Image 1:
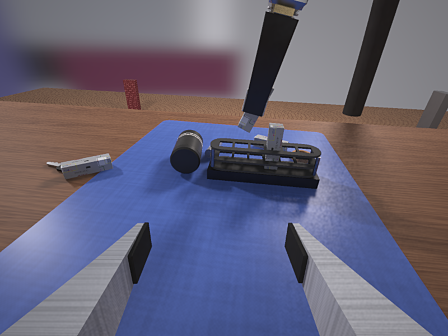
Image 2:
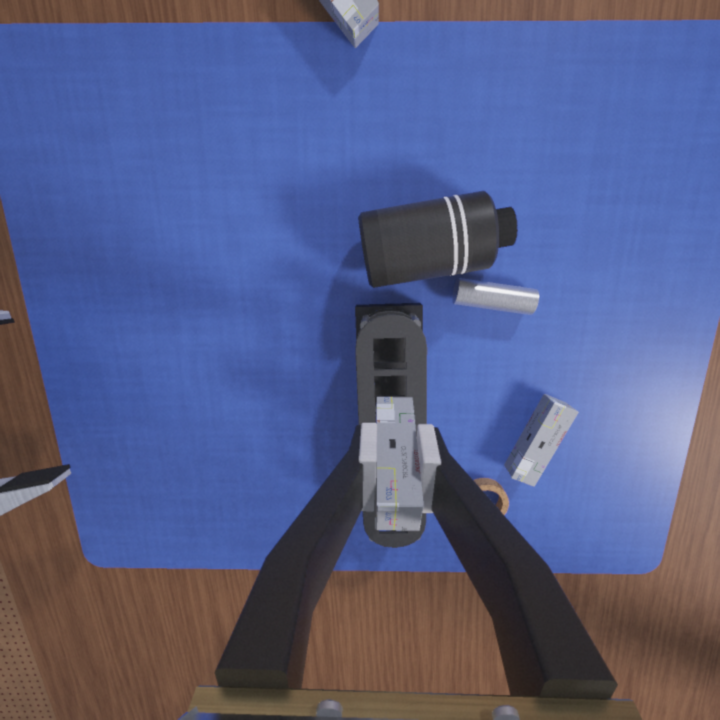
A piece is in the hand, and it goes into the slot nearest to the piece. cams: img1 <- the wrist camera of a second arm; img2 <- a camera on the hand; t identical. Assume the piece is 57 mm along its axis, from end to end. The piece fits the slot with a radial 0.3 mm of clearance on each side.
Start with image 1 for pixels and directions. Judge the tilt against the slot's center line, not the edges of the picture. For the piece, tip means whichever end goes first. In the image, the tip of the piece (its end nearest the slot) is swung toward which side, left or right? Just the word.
left
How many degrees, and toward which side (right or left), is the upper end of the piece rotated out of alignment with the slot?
23° to the right
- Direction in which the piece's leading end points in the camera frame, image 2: [0.01, -0.62, 0.79]
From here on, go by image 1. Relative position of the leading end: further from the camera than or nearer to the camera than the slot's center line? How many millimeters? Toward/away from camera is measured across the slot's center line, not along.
1 mm further
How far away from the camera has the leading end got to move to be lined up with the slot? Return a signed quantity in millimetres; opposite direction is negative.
-1
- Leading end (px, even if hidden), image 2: [393, 409]
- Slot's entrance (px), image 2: [390, 391]
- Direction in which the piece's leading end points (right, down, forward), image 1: [-0.42, 0.76, 0.50]
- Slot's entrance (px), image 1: [241, 144]
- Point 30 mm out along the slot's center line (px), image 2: [392, 411]
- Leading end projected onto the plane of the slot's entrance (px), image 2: [392, 393]
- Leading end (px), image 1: [244, 127]
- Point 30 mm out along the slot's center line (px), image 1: [243, 122]
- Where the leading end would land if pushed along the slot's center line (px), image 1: [242, 144]
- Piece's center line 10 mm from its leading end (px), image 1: [247, 120]
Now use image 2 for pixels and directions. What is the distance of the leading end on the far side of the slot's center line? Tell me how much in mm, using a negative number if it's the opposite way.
2
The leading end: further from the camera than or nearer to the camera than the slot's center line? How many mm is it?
2 mm further
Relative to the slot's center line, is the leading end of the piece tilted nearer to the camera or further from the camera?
Nearer
